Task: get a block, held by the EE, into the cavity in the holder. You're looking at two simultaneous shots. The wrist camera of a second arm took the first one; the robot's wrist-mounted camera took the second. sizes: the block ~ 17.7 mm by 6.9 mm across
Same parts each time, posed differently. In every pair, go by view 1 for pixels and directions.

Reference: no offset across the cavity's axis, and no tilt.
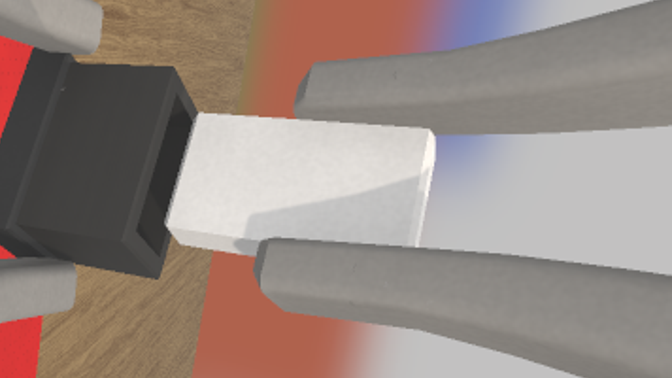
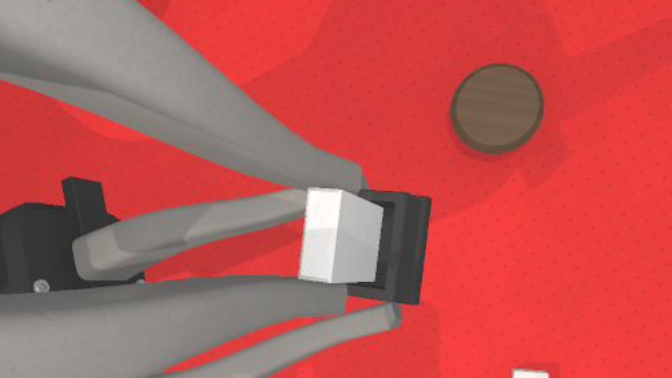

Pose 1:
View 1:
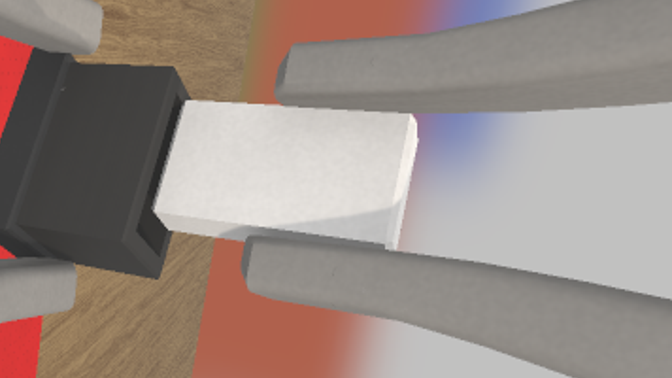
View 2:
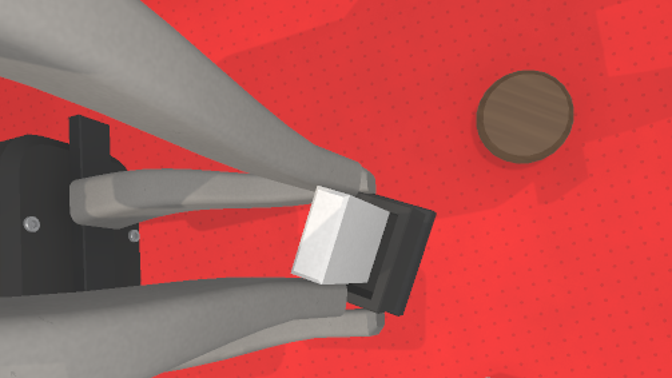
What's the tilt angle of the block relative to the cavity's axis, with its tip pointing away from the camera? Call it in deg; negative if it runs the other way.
0

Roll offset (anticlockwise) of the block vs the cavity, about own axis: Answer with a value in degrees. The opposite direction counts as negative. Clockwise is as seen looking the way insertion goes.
0

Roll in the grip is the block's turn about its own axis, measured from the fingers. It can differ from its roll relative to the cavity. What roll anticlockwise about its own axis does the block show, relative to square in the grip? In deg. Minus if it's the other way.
-11

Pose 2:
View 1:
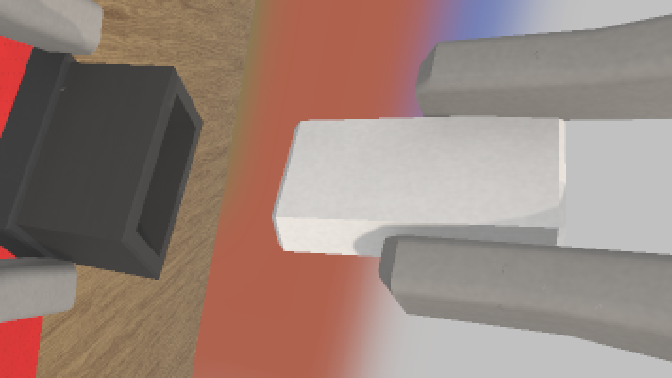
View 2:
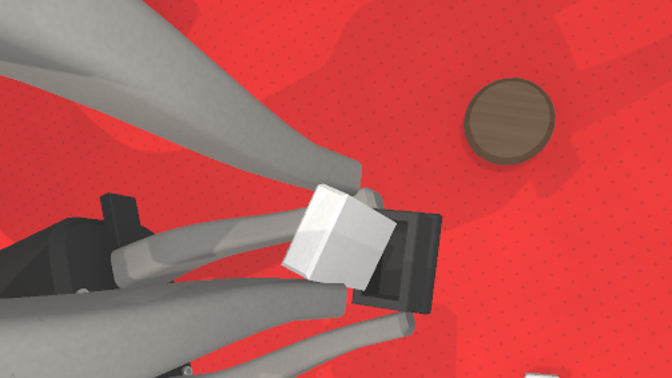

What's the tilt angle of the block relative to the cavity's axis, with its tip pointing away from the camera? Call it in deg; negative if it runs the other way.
1

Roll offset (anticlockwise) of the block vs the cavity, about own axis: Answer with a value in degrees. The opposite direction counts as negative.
-18

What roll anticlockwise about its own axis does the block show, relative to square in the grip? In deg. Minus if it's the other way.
-18

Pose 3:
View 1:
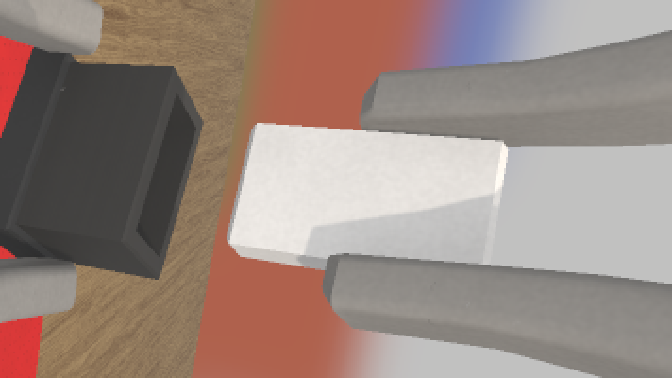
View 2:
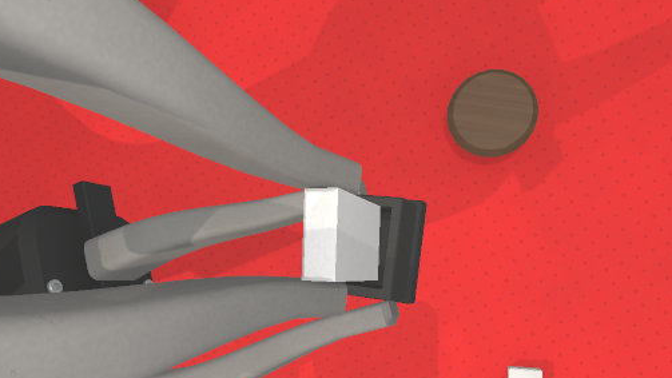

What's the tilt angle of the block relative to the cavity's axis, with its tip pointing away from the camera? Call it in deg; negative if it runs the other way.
0

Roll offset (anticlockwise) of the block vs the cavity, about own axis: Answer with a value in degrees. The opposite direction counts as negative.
5

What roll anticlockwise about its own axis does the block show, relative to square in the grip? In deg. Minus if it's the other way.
5

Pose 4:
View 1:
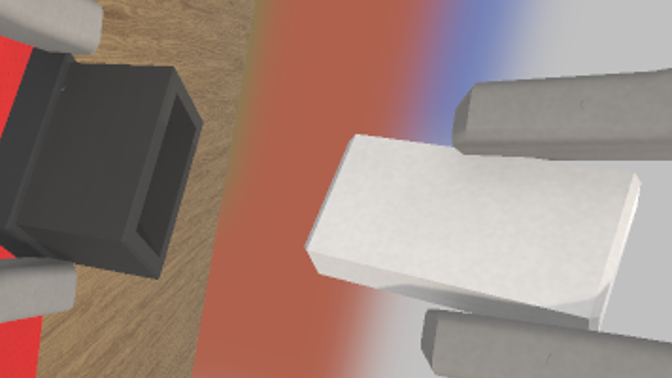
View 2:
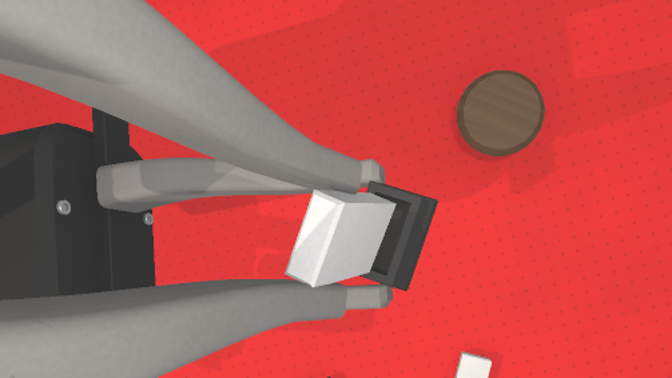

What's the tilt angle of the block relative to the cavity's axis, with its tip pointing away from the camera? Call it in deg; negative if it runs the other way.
10

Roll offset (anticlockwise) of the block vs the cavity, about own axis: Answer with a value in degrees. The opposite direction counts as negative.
-5

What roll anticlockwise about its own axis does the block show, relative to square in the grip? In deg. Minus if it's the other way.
-18
